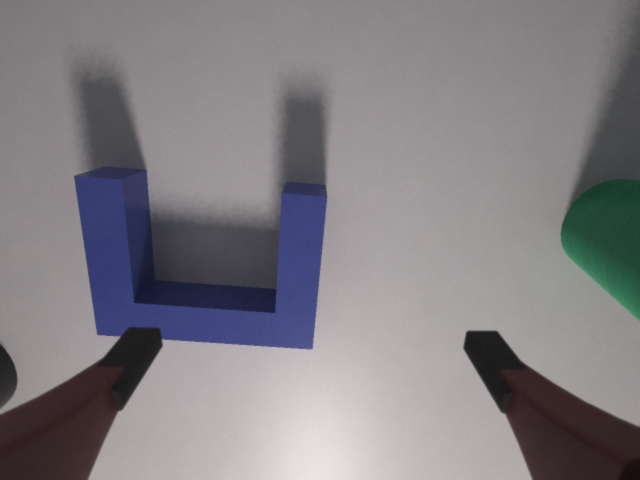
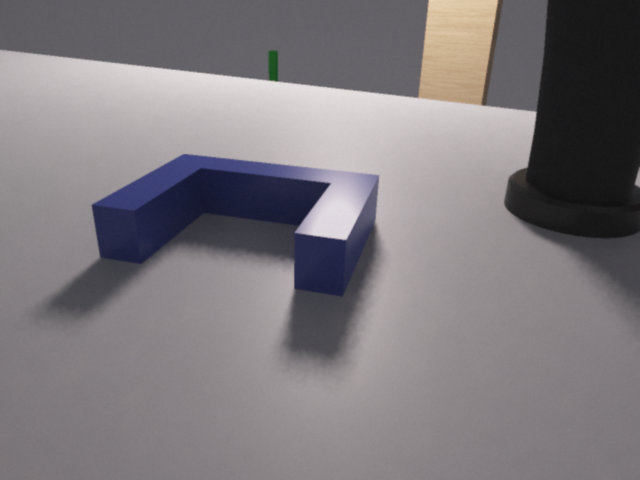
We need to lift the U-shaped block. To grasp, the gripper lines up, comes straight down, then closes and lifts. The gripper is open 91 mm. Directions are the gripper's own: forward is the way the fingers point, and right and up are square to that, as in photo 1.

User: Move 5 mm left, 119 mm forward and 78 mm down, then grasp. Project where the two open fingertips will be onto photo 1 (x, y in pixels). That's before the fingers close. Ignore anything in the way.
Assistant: (238, 329) and (373, 331)

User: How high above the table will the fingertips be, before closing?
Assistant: 14 mm

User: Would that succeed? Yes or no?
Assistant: No
